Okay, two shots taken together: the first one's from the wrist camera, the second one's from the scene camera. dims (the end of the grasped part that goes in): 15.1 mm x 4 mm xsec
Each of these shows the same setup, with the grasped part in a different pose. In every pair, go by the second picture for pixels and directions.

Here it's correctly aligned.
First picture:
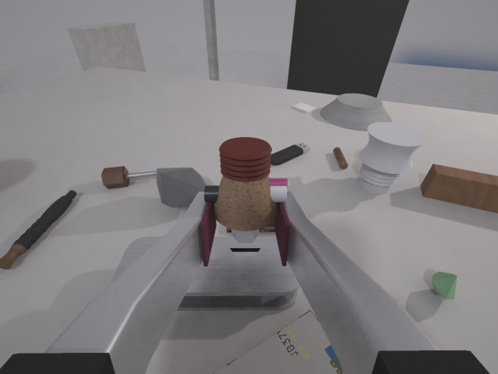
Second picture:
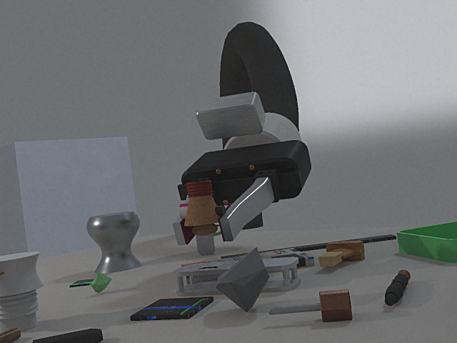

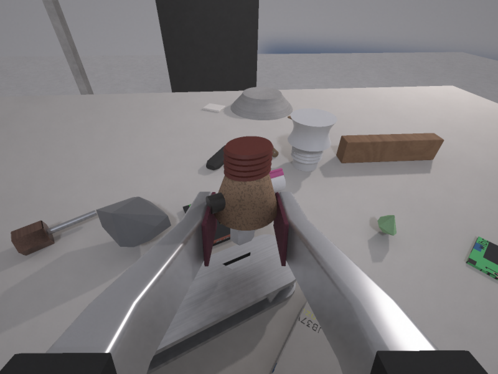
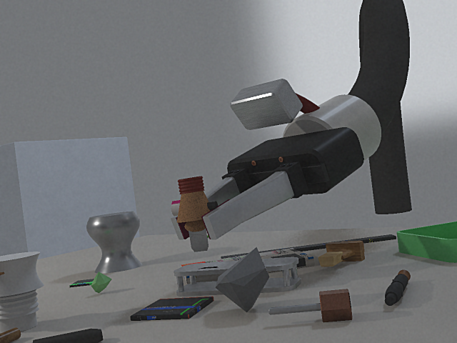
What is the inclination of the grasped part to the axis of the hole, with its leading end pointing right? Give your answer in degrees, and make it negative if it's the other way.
2

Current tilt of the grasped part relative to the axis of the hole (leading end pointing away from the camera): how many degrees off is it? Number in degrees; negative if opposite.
-1

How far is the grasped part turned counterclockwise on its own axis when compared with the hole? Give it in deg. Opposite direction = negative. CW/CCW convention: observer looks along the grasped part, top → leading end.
1

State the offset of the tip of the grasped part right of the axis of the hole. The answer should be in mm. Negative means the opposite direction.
-4.6

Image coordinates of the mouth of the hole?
(209, 267)

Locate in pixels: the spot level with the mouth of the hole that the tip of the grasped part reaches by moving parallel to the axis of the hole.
(203, 268)

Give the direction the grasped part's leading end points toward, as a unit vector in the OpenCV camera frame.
[0.16, 0.99, -0.01]

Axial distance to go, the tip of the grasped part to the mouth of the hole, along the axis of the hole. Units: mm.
13.9 mm

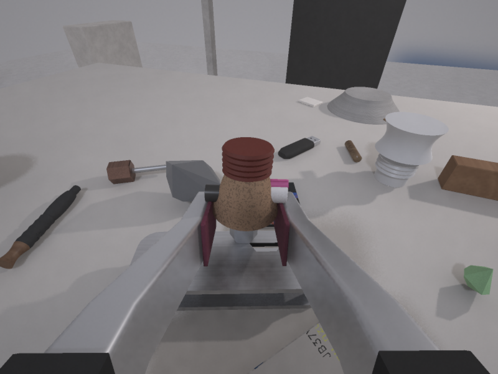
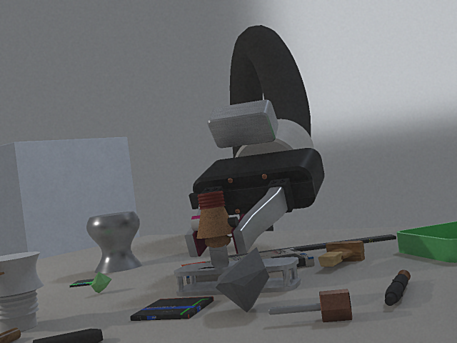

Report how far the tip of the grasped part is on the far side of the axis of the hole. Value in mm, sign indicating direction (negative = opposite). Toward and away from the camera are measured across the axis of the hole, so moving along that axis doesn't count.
-8.4

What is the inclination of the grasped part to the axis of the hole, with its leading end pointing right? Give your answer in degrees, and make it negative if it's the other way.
2

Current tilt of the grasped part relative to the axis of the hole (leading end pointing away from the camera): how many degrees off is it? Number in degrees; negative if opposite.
-1

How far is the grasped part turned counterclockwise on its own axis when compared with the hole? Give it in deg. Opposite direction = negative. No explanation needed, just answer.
-1

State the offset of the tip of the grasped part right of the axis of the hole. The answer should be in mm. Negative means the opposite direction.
9.8

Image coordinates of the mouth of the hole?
(209, 267)

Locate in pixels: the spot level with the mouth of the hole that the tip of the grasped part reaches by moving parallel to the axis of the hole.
(222, 267)

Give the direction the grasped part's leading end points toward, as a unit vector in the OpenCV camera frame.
[0.16, 0.99, -0.01]

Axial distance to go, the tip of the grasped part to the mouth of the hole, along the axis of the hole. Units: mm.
0.4 mm

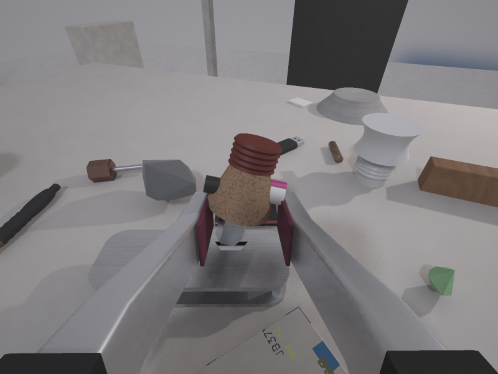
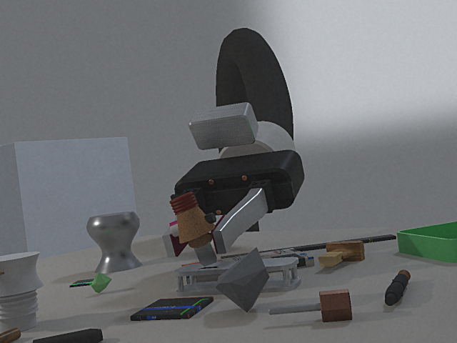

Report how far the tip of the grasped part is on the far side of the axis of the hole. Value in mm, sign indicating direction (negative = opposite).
-0.4

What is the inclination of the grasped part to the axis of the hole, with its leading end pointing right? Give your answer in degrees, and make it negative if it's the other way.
17

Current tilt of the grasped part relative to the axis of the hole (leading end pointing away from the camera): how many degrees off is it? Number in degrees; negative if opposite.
2

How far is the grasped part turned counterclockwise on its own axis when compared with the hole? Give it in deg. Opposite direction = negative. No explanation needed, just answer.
3

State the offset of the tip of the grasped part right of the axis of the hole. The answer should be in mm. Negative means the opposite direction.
1.7

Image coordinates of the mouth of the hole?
(209, 267)

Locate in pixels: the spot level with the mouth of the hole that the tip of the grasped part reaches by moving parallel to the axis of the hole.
(211, 267)

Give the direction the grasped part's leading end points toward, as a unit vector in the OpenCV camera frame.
[0.41, 0.91, 0.05]

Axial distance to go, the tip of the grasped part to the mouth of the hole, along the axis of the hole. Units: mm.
2.8 mm
